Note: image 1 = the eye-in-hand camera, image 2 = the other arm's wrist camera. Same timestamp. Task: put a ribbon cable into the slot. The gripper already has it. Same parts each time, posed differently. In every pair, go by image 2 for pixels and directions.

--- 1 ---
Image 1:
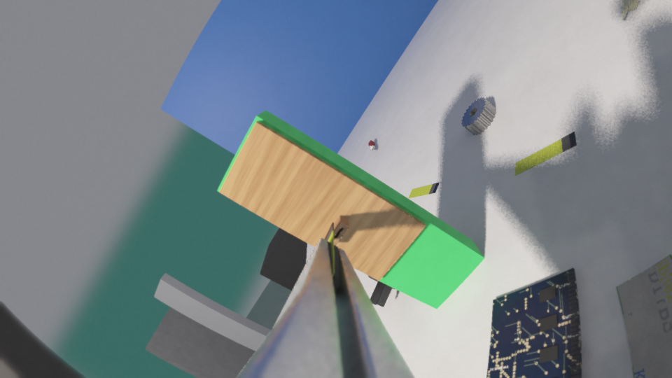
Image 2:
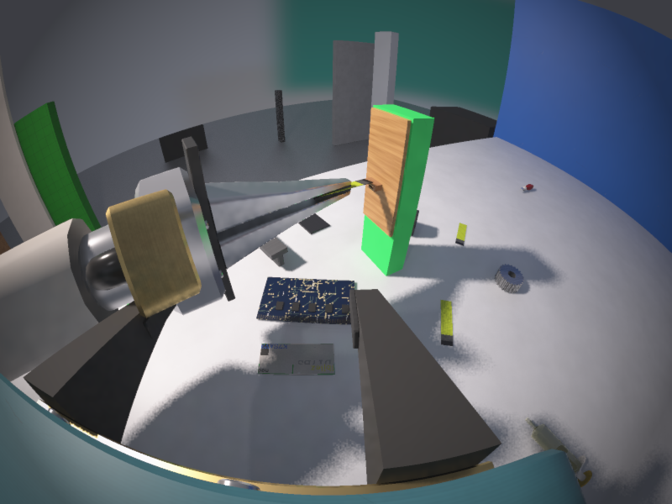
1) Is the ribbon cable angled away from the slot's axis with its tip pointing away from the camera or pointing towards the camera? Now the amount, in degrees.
7 degrees away

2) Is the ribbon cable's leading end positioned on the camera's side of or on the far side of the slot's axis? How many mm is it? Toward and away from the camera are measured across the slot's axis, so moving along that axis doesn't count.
3 mm to the camera's side

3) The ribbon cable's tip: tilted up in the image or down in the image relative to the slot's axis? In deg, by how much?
1 degree up

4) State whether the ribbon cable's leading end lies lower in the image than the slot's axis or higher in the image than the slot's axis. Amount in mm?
4 mm higher

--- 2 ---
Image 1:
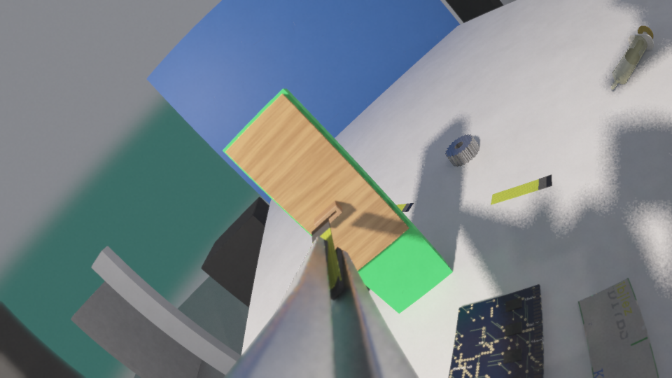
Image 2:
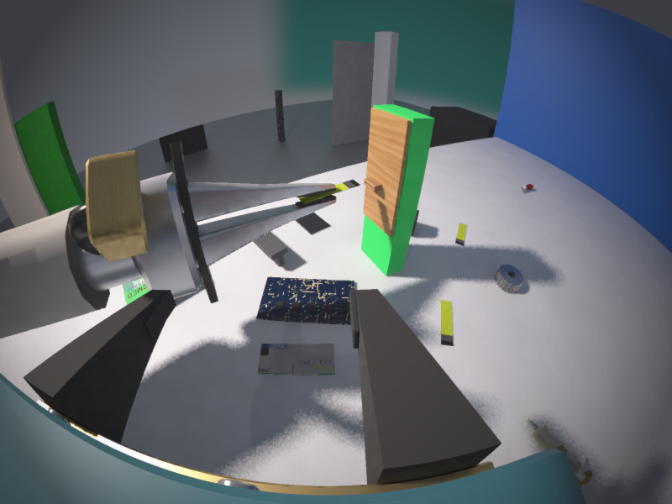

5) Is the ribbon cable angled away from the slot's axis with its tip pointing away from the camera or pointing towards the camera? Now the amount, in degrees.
2 degrees towards

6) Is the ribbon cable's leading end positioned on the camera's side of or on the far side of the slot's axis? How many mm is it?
0 mm

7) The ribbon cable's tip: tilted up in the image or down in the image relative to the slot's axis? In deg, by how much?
4 degrees up

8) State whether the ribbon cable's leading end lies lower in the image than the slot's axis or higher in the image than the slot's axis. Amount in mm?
5 mm higher
